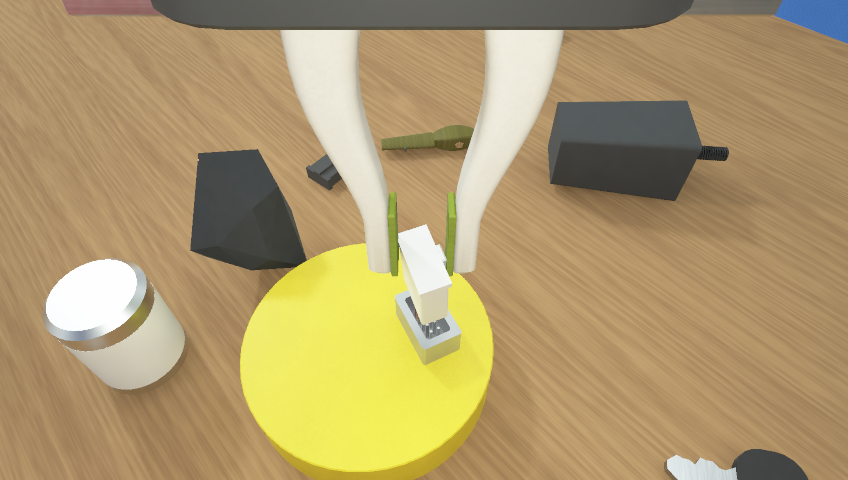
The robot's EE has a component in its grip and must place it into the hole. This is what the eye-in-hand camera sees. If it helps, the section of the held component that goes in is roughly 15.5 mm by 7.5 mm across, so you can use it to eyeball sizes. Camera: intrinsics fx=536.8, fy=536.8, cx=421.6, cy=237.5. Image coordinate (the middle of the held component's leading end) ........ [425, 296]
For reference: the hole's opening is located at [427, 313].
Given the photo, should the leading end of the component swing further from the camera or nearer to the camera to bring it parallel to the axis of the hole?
nearer
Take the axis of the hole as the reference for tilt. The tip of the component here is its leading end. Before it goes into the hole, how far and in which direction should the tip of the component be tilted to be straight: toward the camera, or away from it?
9.8° toward the camera
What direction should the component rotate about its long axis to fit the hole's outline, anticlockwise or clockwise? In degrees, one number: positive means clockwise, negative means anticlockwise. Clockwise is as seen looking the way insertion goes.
-6.1
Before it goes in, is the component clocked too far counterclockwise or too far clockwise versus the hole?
clockwise
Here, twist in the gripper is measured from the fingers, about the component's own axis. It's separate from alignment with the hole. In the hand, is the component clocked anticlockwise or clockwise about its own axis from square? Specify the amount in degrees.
20.2° anticlockwise
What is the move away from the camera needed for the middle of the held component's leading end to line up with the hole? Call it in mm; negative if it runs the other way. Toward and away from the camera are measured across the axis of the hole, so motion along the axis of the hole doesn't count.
4
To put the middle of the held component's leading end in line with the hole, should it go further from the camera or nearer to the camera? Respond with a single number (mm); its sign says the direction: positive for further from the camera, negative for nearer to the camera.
4
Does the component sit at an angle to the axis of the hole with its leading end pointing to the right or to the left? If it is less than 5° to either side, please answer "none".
none
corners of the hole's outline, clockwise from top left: [404, 298], [427, 289], [451, 329], [427, 340]
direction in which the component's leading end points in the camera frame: [0.03, 0.49, 0.87]
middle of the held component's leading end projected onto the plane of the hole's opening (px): [425, 326]
